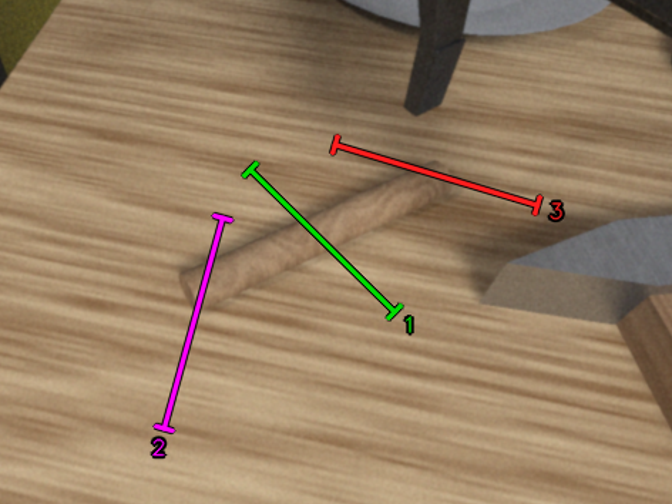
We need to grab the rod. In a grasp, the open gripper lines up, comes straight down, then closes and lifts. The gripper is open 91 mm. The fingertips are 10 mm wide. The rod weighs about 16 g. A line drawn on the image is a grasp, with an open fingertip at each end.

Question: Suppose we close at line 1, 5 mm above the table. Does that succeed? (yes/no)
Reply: yes
